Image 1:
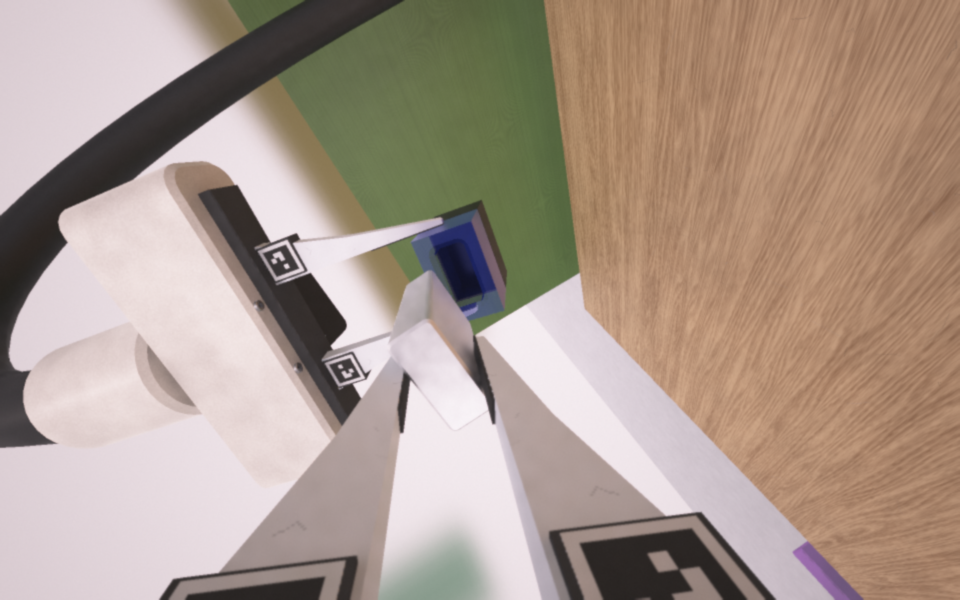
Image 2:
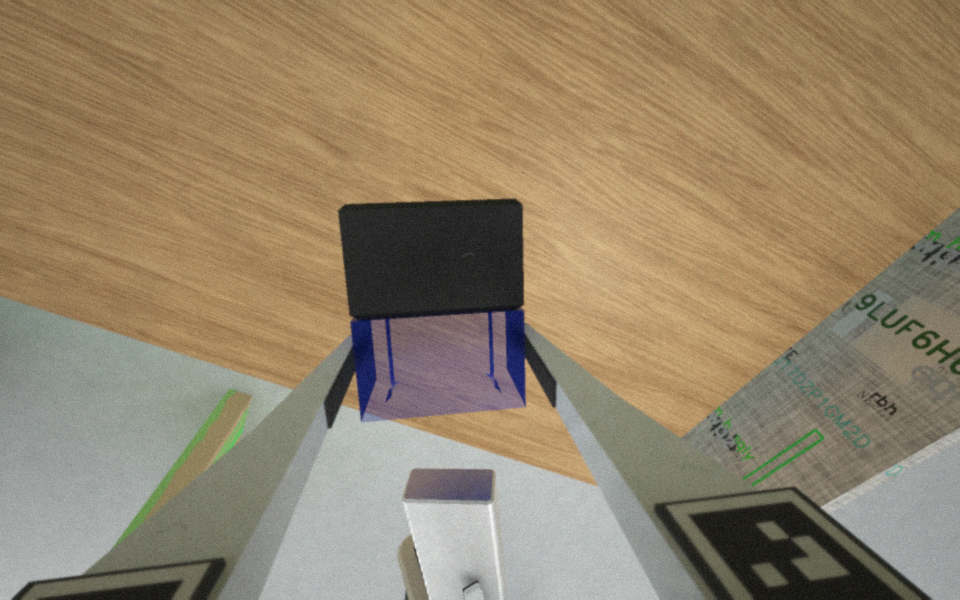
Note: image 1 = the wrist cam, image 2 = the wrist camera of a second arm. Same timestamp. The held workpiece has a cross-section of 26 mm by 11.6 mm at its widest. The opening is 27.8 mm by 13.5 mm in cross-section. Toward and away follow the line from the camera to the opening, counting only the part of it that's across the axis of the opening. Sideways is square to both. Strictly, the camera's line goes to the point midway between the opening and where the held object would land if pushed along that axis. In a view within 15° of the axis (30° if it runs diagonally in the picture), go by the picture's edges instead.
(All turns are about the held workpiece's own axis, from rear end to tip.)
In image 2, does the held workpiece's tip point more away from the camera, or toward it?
Toward
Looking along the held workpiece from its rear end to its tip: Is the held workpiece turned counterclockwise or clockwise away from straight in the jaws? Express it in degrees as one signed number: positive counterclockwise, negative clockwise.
31
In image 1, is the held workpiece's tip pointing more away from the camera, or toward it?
Away
